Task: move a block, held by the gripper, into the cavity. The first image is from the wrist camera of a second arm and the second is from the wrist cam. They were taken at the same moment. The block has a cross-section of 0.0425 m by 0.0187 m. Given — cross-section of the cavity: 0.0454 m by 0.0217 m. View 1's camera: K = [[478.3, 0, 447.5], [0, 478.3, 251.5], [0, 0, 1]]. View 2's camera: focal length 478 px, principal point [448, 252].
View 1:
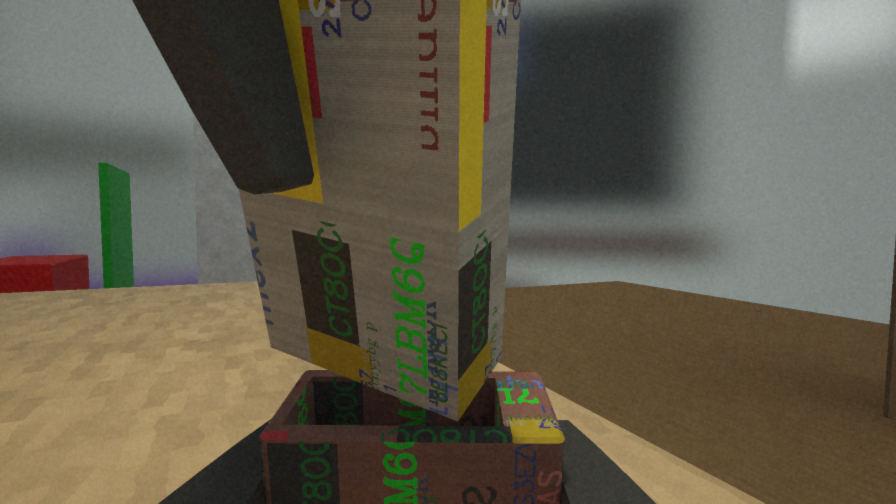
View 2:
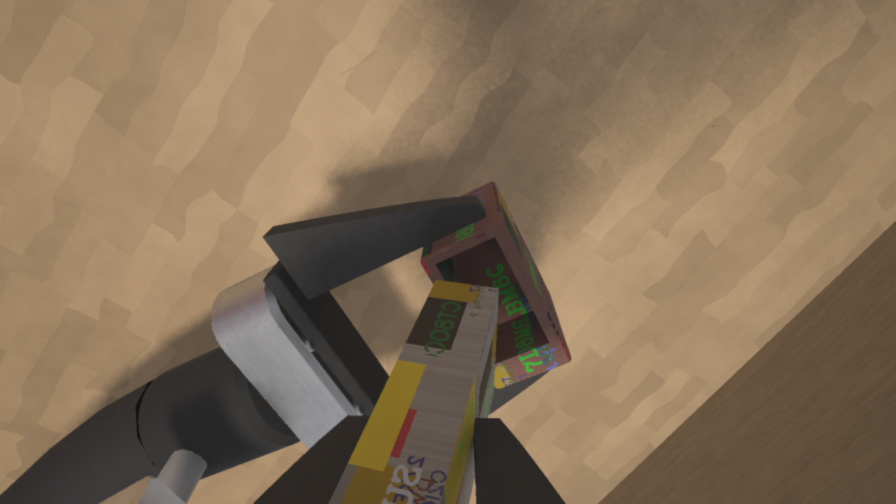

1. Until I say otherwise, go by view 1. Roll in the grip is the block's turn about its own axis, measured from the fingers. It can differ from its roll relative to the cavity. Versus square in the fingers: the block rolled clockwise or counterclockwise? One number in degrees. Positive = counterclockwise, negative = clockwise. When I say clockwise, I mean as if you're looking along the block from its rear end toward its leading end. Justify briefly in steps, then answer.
Across its leading end, its midline runs from [307, 328] to [477, 388]
Square in the fingers, that would run from [308, 327] to [476, 389]
So it's rolled about 1° counterclockwise
Answer: 1
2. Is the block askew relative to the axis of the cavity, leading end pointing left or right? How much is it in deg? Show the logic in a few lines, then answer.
Leading end at [384, 355]
50 mm back along its center line: [364, 94]
If it were straight, that would be at [377, 93]
The difference has a component of 11.3 px left
At about 6.08 px/mm, that's 11.3 / 6.08 = 1.9 mm
Its rear end leans asin(1.9 / 50) = 2° that way, so its leading end points right
Answer: 2° right
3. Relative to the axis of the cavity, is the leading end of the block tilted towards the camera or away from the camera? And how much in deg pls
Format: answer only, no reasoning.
14° away
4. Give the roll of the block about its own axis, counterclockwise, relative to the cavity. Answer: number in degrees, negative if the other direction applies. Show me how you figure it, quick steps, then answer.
Across its leading end, its midline runs from [307, 328] to [477, 388]
Matched to the cavity, that would run from [282, 355] to [486, 356]
So it's rolled about 27° clockwise
Answer: -27
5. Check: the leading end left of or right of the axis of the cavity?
Left
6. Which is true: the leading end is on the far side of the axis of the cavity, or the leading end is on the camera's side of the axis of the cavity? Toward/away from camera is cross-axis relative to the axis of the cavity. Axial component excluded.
Camera's side
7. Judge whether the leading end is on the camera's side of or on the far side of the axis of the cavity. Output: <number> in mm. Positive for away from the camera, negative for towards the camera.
-9.5
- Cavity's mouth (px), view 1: [398, 398]
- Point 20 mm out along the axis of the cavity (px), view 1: [397, 314]
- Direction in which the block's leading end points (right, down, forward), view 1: [0.01, 0.90, 0.43]
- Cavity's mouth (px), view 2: [494, 304]
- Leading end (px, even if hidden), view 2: [467, 337]
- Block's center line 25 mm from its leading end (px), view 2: [447, 398]
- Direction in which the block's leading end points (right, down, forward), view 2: [0.24, -0.51, 0.83]
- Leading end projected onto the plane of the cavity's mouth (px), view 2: [466, 312]
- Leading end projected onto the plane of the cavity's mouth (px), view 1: [386, 422]
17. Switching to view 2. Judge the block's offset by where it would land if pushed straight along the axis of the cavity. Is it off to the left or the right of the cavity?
left
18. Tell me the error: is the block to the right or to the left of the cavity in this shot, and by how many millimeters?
To the left, 9.6 millimeters
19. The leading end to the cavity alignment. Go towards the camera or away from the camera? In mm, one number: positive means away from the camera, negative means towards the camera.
-2.4
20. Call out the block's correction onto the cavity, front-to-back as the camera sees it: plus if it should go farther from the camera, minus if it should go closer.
-2.4 mm
